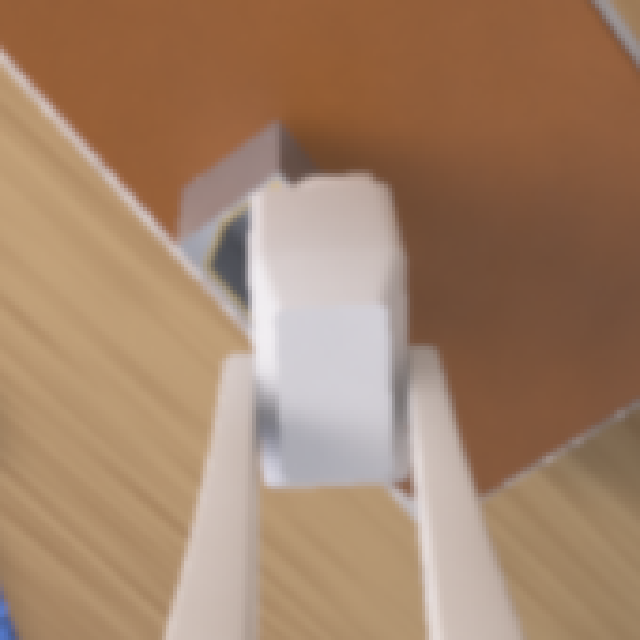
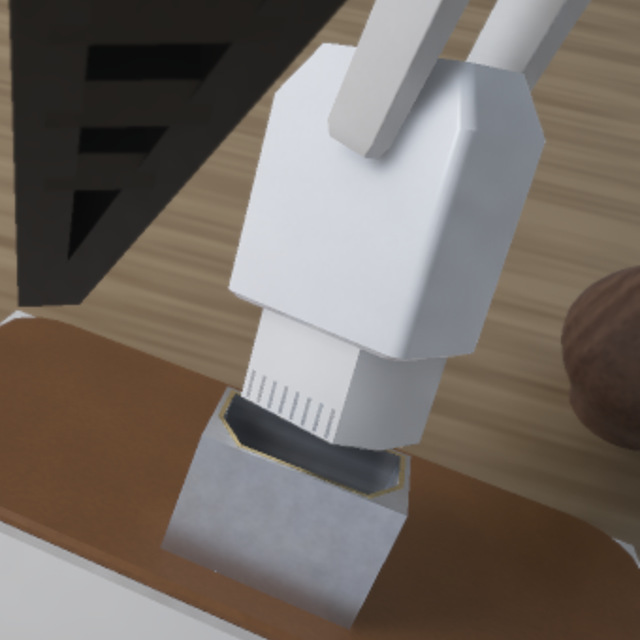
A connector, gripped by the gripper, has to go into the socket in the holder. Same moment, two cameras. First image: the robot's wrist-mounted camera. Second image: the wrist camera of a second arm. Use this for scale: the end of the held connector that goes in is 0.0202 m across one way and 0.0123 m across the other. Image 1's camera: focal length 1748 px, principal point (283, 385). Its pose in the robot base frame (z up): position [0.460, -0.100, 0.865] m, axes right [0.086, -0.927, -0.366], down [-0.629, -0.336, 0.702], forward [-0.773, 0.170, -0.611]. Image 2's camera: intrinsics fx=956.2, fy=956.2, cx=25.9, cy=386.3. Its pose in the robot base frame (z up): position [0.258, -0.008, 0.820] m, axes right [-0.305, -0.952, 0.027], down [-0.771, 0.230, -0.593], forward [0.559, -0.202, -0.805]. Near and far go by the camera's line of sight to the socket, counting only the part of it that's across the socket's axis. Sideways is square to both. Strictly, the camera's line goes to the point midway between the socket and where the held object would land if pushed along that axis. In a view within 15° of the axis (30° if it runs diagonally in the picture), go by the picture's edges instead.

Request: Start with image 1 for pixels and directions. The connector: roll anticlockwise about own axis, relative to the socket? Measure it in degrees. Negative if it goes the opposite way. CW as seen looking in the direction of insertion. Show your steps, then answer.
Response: Across its tip, its midline runs from (270, 261) to (373, 256)
Matched to the socket, that would run from (281, 289) to (363, 228)
So it's rolled about 35° clockwise
So: -35
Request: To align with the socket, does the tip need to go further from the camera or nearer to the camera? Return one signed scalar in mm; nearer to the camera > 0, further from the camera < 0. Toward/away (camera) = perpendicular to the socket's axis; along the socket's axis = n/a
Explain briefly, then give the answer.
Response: Image 1: tip at (322, 259), socket at (287, 279)
Image 2: tip at (317, 415), socket at (310, 445)
Let g be the gap along the axis, d the offset away from image 1's camera, and s the offset to the right in image 1
s ≈ 4.2 mm
In image 1 it looks -2.3 mm out along the axis: 0.46 g + 0.89 d - 0.02 s = -2.3
In image 2 it looks 3.7 mm out along the axis: 0.91 g - 0.23 d + 0.35 s = 3.7
Solving: g = 1.6 mm, d = -3.3 mm
So: -3.3
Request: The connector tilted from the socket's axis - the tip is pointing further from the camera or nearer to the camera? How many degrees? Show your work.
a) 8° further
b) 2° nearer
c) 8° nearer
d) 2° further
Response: If it were straight, the connector would be seen about 27° from end-on
It's seen about 19° from end-on
Its back end leans 27 - 19 = 8° nearer to the camera, so its tip points further from the camera
So: a
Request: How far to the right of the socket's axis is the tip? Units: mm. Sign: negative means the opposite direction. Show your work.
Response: Tip at (322, 259), socket at (287, 279)
Gap along the axis ≈ 1.6 mm
Pushed straight in, it lands at (321, 252)
Its miss has a component of 34.9 px to the right
Scale that way ≈ 8.31 px/mm
Offset = 34.9 / 8.31 = 4.2 mm
So: 4.2
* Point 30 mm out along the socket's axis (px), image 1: (289, 409)
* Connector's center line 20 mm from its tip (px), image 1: (327, 317)
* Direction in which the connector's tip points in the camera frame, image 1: [-0.01, -0.38, 0.92]
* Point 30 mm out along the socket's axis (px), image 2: (415, 203)
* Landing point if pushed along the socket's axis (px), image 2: (312, 426)
